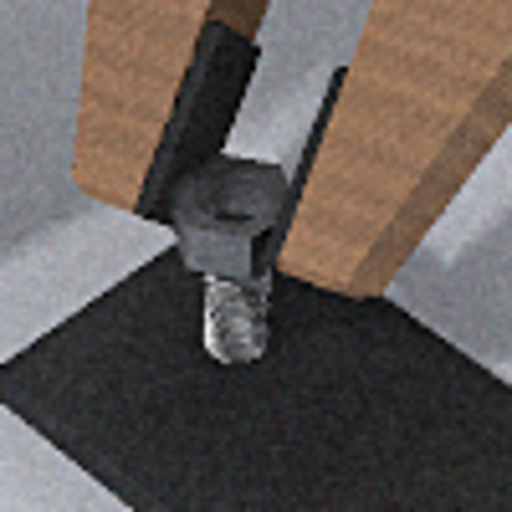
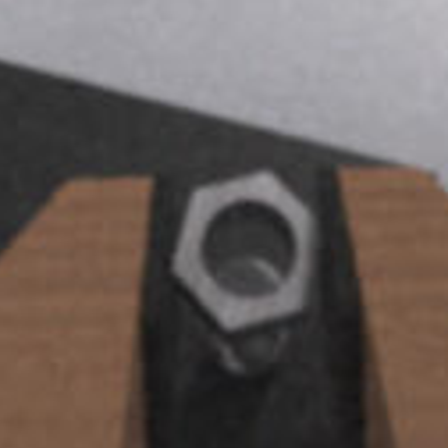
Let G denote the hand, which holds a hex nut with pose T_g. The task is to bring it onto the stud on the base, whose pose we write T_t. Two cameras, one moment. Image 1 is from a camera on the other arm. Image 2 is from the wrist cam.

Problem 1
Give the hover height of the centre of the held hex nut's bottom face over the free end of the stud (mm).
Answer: 3.8 mm
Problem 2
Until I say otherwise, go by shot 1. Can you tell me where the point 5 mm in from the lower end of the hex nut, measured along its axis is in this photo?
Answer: x=234, y=196
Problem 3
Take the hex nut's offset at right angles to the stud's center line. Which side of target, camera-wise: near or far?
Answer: Near.
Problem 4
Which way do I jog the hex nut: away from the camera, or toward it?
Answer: away
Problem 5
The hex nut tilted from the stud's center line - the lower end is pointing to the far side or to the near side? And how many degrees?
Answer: near side, 3.1°
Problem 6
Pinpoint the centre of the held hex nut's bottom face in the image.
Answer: x=233, y=239
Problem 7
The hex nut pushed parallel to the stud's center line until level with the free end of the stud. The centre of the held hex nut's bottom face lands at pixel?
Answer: x=233, y=269
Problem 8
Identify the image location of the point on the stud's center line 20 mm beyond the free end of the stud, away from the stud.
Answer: x=240, y=94
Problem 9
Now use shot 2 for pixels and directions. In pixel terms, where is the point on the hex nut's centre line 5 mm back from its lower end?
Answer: x=249, y=248
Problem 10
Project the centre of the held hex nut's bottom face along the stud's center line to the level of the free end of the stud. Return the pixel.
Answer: x=247, y=285
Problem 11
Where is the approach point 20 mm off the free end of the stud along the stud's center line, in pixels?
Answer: x=247, y=197
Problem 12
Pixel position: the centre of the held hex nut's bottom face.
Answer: x=247, y=268
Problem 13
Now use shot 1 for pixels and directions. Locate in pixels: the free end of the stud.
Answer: x=237, y=262
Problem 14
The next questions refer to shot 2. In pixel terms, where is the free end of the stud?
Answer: x=248, y=297
